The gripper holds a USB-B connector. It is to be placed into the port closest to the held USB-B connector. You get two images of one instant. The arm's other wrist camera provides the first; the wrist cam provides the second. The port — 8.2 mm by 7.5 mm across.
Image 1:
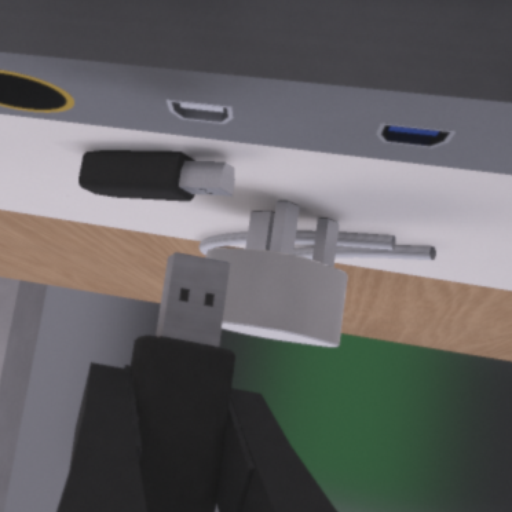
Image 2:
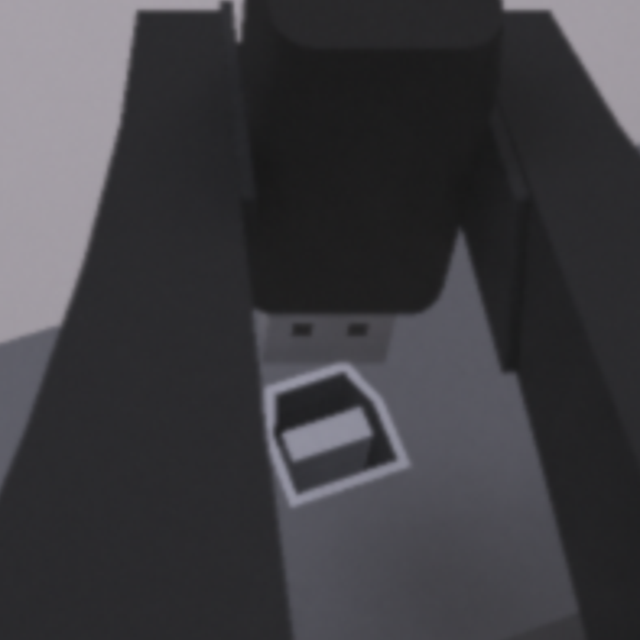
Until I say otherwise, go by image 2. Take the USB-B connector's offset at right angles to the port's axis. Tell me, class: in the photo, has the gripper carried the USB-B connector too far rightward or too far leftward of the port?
It has carried it too far leftward.
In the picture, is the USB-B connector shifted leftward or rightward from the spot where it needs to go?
It's shifted leftward.
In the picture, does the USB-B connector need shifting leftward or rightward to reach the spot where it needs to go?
It needs shifting rightward.
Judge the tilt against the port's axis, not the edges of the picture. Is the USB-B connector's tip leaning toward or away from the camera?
It's leaning away from the camera.
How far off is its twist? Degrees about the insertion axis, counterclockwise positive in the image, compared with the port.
-18
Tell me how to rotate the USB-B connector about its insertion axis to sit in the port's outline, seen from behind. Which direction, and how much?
Counterclockwise, 18 degrees
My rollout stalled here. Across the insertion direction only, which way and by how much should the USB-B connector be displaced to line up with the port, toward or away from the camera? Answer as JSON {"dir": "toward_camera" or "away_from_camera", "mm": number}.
{"dir": "away_from_camera", "mm": 2.1}
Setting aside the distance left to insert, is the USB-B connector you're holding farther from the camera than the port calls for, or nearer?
Nearer
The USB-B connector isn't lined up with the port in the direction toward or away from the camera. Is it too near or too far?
Too near
